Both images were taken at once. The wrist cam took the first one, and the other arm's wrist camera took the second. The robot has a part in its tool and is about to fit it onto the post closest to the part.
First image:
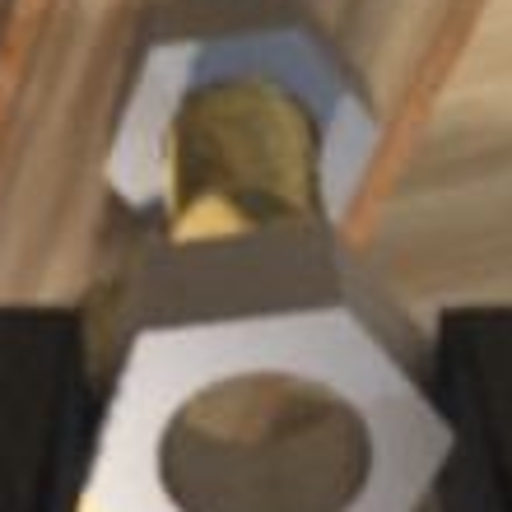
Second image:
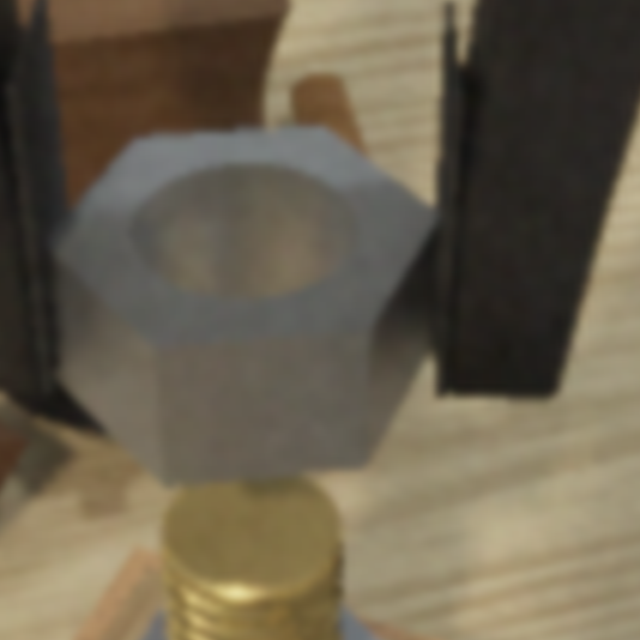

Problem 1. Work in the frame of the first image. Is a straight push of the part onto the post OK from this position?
Yes. It's lined up and straight, so slide it straight on.
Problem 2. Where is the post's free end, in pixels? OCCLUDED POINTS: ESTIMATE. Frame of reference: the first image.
(248, 258)
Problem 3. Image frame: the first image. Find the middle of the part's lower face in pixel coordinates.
(257, 362)
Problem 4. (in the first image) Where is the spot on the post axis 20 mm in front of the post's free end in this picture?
(256, 378)
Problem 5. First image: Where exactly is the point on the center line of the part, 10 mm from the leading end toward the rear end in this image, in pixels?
(262, 433)
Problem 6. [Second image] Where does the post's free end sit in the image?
(251, 524)
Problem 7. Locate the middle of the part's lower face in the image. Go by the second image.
(248, 365)
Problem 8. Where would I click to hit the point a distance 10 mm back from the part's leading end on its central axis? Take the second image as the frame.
(246, 265)
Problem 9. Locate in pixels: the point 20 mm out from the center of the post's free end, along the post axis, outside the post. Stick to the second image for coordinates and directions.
(246, 344)
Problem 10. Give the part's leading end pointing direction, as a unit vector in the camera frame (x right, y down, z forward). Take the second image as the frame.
[-0.02, 0.81, 0.58]
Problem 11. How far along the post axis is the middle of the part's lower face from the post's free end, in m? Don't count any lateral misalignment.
0.0177 m
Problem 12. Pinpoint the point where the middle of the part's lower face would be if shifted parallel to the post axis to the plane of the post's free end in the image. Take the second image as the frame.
(253, 524)
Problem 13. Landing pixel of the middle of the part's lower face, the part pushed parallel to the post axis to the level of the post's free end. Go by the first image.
(250, 257)
